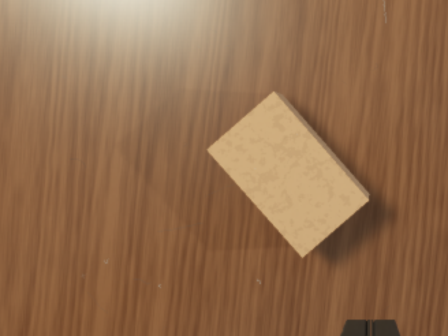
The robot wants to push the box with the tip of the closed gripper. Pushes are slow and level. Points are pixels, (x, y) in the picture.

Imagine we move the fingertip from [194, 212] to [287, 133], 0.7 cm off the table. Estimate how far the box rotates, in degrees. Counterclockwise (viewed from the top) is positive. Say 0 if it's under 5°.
-46
